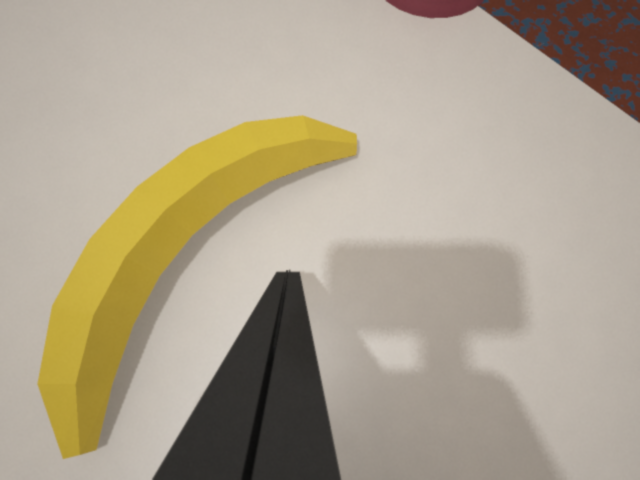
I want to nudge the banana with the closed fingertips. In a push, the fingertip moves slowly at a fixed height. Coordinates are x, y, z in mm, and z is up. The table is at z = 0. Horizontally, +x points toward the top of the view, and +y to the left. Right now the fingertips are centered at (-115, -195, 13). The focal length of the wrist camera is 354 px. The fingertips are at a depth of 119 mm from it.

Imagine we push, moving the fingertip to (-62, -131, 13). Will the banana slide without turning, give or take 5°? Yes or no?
No

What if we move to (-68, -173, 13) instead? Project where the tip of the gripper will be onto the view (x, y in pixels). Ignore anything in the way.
(236, 161)

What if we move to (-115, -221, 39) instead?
(378, 261)
